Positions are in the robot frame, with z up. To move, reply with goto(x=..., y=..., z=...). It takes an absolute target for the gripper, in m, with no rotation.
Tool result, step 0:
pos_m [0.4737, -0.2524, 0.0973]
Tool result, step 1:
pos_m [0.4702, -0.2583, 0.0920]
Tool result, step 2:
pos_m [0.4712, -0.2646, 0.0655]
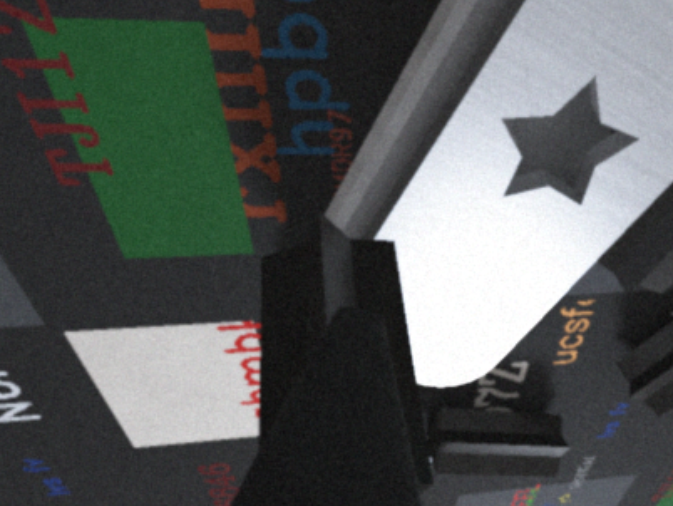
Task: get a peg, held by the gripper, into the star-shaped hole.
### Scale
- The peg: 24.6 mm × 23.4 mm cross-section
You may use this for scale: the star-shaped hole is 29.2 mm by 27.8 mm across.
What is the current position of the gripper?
[0.4712, -0.2646, 0.0655]

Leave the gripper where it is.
goto(x=0.4712, y=-0.2646, z=0.0655)

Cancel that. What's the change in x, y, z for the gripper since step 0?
[-0.0025, -0.0122, -0.0318]
